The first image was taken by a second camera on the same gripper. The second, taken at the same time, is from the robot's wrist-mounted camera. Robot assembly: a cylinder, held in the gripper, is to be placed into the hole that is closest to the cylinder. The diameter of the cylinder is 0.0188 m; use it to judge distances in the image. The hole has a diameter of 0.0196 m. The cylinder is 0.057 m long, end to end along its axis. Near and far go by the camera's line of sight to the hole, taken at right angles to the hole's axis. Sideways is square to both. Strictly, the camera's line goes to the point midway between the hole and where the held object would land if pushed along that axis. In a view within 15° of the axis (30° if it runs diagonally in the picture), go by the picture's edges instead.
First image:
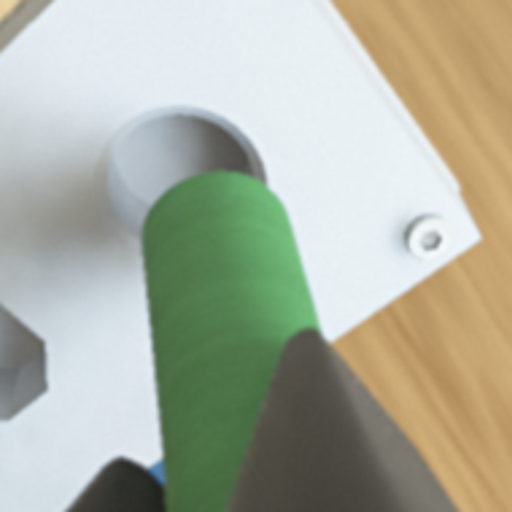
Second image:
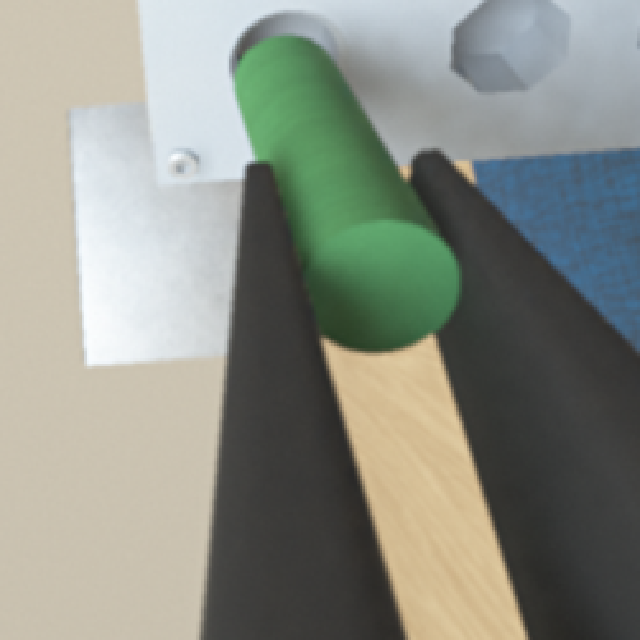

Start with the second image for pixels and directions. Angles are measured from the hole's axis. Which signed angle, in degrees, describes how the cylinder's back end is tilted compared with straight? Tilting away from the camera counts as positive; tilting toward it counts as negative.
-7°

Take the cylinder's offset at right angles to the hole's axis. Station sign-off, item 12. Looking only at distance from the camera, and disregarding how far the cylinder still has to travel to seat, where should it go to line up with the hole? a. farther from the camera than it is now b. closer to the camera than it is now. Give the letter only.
a

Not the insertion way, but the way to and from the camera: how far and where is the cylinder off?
3.9 mm too close to the camera

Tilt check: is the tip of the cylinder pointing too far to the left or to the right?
left

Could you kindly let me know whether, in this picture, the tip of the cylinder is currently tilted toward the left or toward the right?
The tip is tilted toward the left.
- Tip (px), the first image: (217, 240)
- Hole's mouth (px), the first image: (181, 192)
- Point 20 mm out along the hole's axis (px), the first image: (182, 267)
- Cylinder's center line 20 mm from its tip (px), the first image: (237, 344)
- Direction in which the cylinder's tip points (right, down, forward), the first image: [-0.15, -0.73, 0.67]
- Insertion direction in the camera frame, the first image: [-0.08, -0.66, 0.75]
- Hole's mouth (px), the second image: (289, 62)
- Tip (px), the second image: (285, 83)
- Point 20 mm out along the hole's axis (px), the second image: (311, 123)
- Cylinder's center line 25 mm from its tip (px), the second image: (317, 153)
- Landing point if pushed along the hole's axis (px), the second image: (274, 49)
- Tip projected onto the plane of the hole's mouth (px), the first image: (214, 197)

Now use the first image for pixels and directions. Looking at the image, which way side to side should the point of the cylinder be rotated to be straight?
Right
